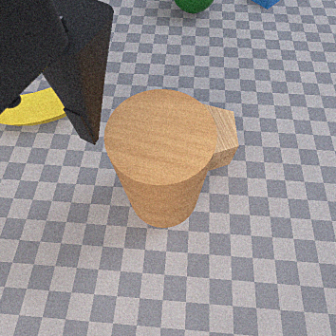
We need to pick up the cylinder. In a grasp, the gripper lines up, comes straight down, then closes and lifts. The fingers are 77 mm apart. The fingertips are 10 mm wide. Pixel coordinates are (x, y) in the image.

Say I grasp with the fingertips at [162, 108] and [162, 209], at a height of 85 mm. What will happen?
It's held firmly, and lifts cleanly.
